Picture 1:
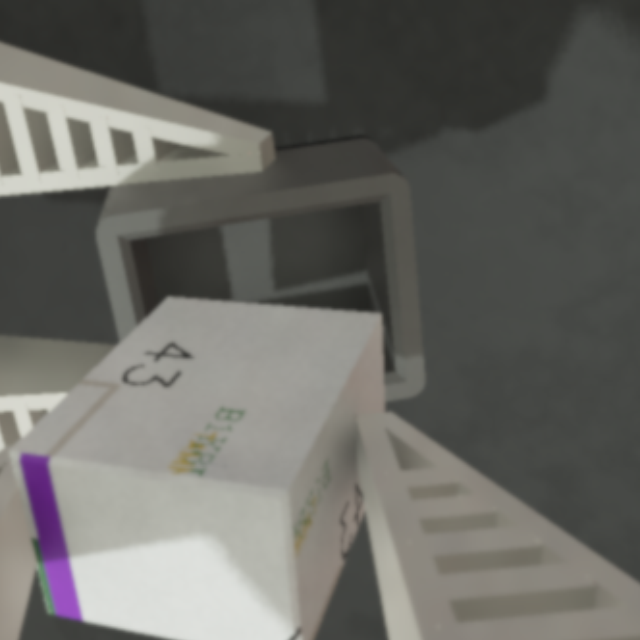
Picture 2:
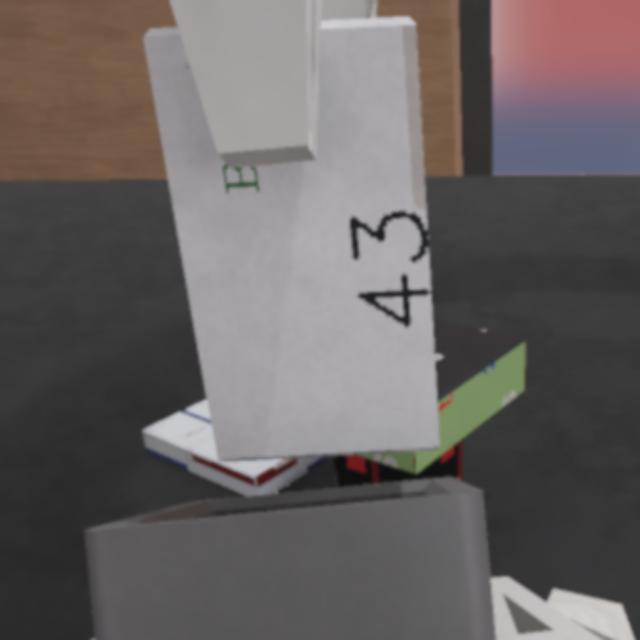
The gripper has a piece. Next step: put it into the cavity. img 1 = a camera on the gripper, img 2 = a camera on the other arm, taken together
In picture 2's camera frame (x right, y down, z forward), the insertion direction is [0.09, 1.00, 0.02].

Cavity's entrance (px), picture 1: (270, 312)
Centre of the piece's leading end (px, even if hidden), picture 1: (278, 374)
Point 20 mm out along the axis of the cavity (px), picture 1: (283, 378)
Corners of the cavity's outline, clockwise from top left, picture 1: (128, 242), (382, 204), (397, 375), (165, 414)
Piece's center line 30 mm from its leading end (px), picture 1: (183, 517)
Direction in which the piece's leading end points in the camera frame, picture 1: [0.30, -0.42, 0.86]
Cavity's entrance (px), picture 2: (307, 498)
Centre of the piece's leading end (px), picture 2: (340, 402)
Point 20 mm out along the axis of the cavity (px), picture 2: (289, 314)
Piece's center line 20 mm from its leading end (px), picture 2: (320, 214)
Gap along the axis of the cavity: 10.1 mm
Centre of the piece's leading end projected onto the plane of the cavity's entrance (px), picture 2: (349, 494)
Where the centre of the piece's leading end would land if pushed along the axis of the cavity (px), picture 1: (272, 341)
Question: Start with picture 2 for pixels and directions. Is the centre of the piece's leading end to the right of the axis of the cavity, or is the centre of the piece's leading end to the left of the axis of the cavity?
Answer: Right
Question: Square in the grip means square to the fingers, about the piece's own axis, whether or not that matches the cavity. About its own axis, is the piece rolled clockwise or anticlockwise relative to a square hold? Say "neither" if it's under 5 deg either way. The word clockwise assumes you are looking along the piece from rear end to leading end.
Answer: neither
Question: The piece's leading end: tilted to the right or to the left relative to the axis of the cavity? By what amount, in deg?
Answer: Right, 1 deg
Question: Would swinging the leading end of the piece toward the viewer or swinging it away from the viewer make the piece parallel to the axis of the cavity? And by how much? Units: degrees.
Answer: Toward, 24 deg
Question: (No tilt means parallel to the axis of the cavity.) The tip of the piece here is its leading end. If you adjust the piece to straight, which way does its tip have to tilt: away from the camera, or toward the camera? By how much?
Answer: Toward the camera, 24 degrees
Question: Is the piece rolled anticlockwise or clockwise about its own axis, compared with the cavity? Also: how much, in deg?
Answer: Clockwise, 3 deg
